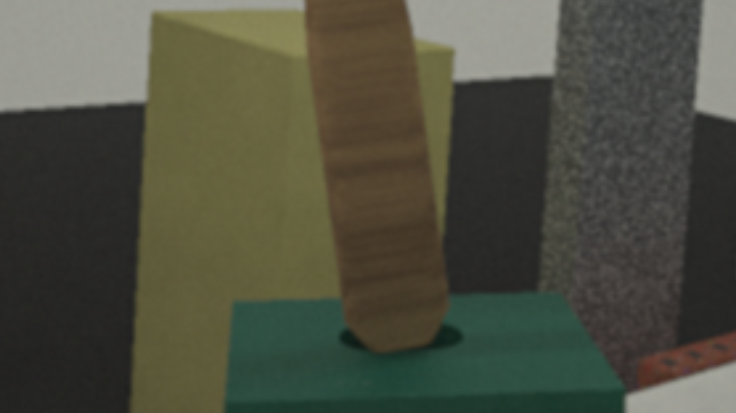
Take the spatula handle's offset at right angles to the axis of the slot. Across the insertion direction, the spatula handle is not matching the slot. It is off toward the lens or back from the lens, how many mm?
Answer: Toward the lens, 3.9 mm.
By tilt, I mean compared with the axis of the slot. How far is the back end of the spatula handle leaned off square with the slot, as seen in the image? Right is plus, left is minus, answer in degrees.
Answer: -8°
